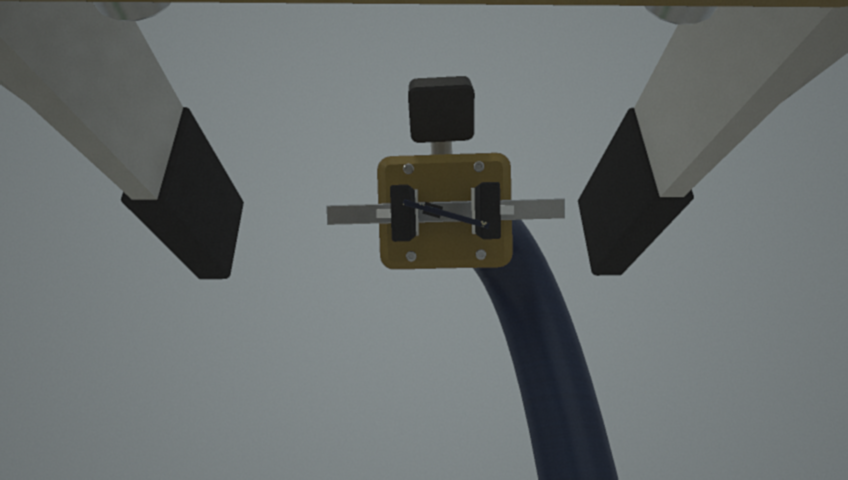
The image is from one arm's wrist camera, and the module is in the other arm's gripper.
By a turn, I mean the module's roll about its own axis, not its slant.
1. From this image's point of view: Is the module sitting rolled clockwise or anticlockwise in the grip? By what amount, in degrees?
clockwise, 17°
